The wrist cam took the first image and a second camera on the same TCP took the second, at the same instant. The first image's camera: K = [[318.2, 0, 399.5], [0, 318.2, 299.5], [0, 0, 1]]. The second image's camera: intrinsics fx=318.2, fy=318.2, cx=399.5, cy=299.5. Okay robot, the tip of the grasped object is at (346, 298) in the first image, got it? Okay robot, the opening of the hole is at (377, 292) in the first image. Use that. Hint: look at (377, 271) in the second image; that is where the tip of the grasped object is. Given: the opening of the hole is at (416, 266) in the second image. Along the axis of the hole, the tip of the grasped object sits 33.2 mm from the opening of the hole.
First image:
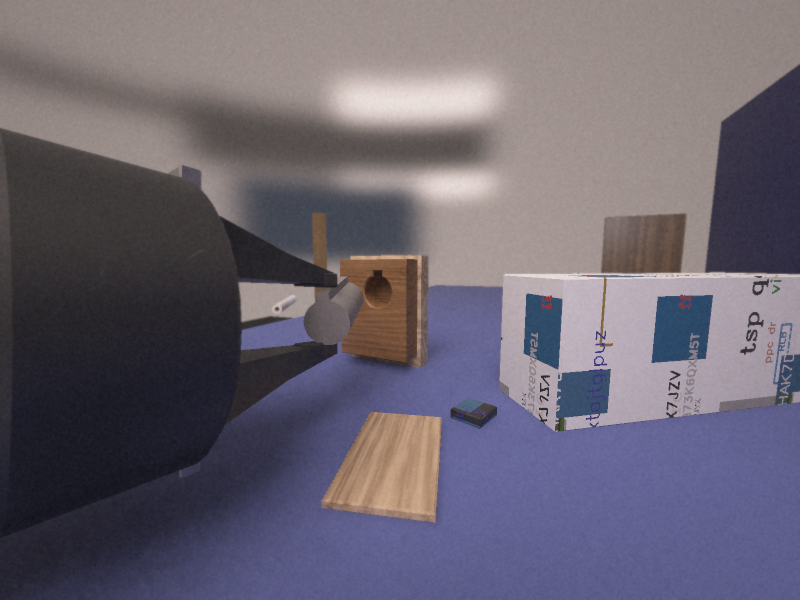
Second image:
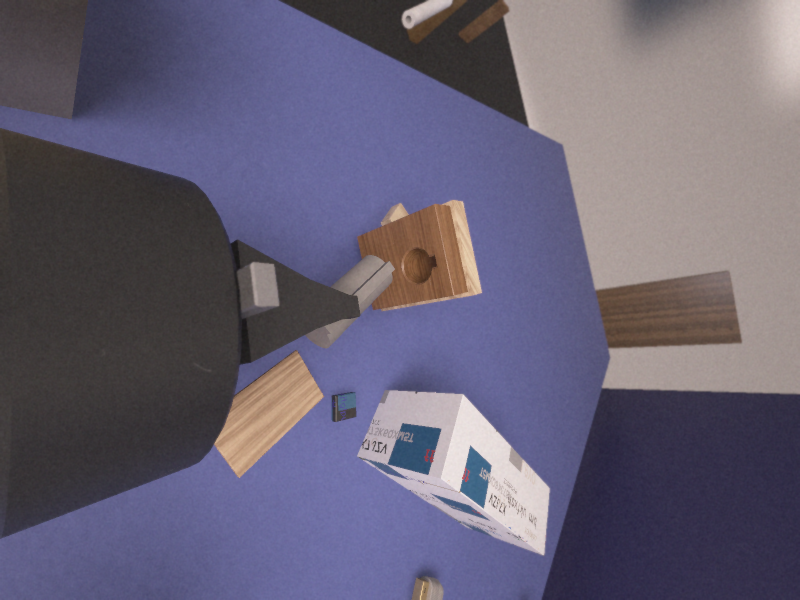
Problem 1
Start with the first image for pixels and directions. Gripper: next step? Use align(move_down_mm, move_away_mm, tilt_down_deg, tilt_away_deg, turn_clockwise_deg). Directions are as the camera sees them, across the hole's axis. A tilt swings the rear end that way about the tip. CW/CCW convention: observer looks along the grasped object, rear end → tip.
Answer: align(-1.3, -0.2, -10, 27, 4)
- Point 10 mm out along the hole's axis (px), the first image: (368, 293)
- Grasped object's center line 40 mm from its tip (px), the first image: (331, 317)
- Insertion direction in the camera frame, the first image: [0.47, -0.10, 0.88]
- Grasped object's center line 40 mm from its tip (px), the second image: (326, 319)
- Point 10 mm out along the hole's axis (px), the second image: (406, 267)
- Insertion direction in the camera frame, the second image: [0.63, -0.15, 0.76]
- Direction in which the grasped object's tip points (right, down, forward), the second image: [0.54, -0.60, 0.59]
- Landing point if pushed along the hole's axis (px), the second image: (414, 266)
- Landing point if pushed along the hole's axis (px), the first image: (377, 294)
